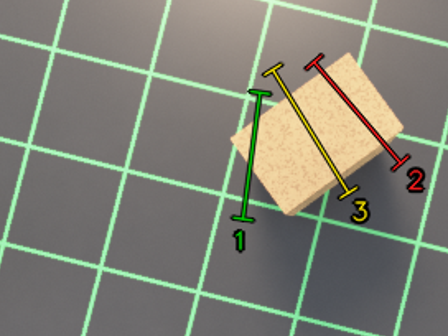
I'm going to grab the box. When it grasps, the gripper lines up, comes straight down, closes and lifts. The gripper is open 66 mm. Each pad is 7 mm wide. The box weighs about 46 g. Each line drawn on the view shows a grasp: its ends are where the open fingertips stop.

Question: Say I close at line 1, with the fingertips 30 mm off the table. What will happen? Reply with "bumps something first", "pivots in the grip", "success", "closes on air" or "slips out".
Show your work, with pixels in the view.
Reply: Open fingertips: (242, 219) and (260, 92)
Way in: clear.
The fingers overlap it by 39 mm from their tips.
They meet a corner or a slope.
That's too steep for friction to hold.
Answer: slips out
